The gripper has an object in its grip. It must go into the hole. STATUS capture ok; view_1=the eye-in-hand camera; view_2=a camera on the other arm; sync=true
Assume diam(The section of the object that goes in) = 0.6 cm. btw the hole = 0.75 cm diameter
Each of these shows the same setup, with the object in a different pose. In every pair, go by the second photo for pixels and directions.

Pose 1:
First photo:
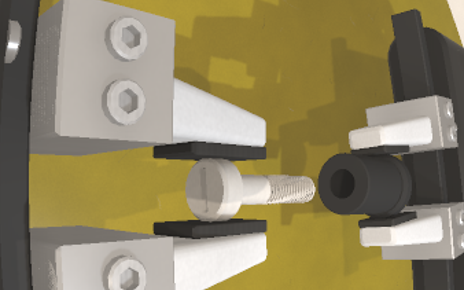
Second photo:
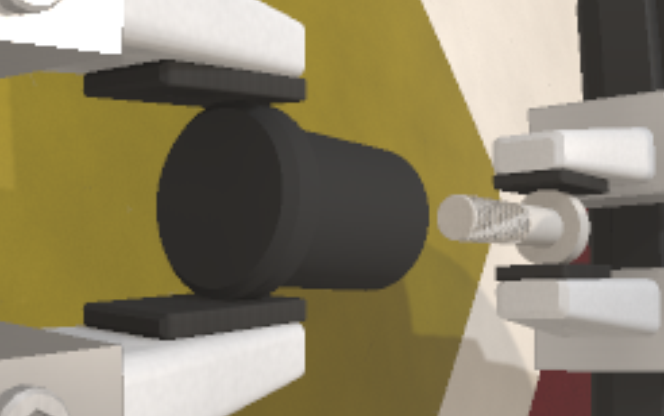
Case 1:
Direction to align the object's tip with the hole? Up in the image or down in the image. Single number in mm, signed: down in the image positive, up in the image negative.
+2
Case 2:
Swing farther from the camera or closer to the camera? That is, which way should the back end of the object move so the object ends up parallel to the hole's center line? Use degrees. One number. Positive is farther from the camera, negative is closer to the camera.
-0.3
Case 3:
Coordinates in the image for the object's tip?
(455, 217)
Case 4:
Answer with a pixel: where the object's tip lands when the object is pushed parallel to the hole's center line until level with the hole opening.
(375, 204)

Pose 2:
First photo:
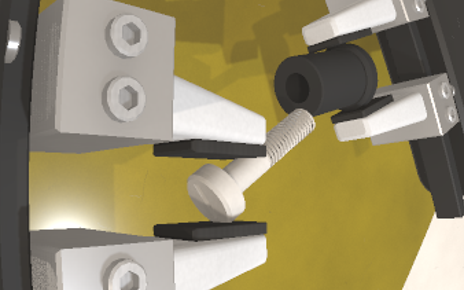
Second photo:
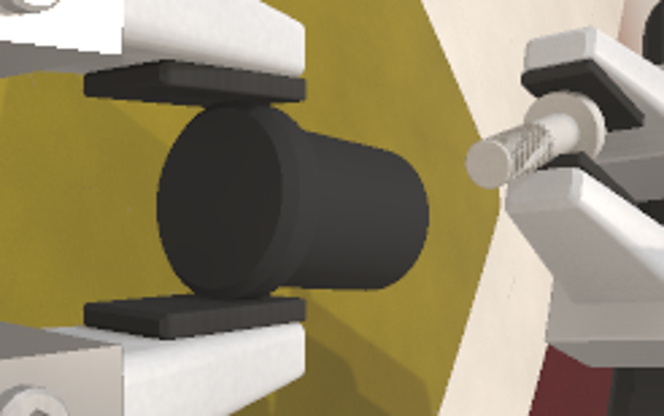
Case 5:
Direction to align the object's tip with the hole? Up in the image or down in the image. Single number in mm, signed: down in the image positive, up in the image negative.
+9
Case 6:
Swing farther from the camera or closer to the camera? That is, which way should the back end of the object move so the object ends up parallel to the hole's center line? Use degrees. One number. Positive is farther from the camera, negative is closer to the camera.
-8.9
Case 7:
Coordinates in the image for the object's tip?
(487, 164)
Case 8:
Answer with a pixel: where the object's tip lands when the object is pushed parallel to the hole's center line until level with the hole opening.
(439, 151)

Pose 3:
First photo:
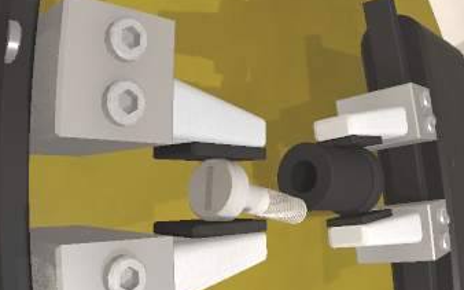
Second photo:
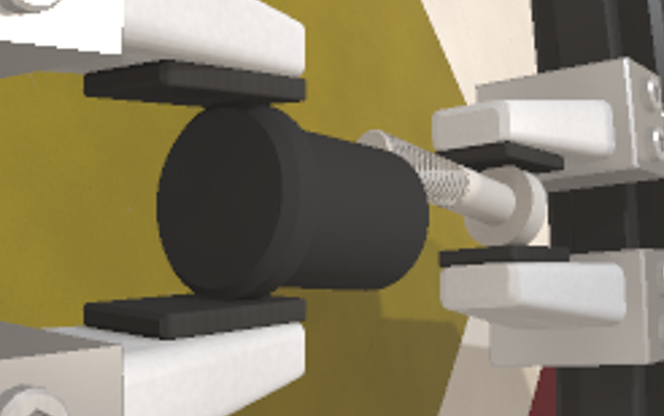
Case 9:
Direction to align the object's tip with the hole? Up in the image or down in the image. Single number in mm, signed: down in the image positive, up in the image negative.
+7
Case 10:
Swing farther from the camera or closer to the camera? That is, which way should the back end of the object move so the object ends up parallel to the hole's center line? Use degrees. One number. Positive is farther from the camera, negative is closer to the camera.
+7.2
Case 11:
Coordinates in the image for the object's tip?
(368, 153)
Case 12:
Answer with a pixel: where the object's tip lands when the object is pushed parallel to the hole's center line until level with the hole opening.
(362, 151)

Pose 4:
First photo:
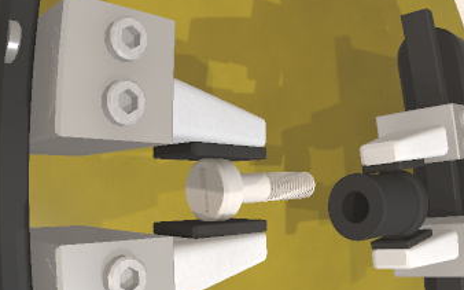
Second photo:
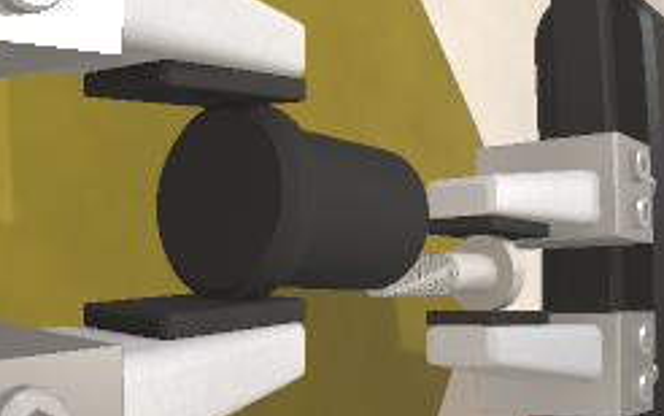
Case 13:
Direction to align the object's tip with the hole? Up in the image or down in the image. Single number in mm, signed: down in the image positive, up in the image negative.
-6
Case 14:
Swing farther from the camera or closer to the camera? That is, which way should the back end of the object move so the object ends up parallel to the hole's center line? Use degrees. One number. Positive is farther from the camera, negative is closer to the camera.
-0.3
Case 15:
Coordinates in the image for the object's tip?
(374, 273)
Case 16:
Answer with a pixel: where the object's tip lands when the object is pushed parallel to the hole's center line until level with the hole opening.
(322, 269)

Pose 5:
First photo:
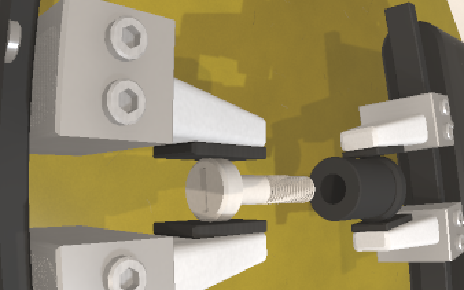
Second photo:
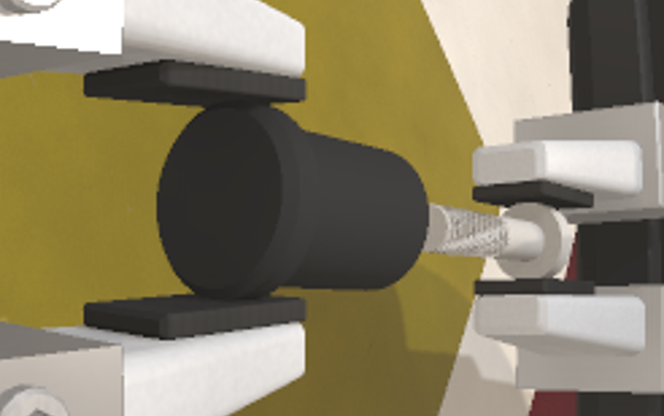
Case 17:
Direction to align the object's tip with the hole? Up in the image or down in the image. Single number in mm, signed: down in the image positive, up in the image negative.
0
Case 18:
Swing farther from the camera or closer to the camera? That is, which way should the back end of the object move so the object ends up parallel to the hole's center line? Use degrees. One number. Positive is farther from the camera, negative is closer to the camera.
0.0
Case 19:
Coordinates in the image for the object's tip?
(428, 227)
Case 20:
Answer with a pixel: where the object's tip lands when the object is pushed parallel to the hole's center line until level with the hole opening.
(371, 219)

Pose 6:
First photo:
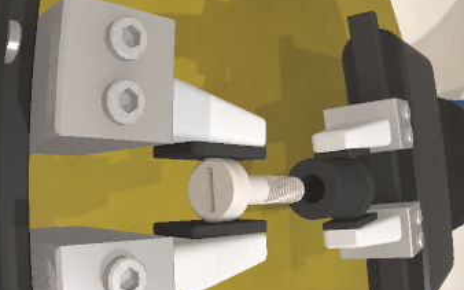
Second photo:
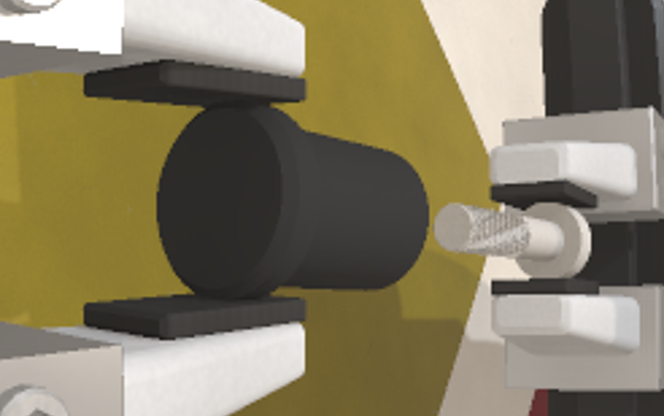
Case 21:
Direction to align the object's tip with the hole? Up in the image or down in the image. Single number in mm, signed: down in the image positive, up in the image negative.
+1
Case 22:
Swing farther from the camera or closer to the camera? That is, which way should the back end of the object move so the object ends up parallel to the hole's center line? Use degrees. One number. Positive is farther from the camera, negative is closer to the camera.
0.0
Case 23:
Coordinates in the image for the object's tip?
(452, 227)
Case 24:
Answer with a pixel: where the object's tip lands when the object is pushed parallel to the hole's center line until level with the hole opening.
(387, 217)
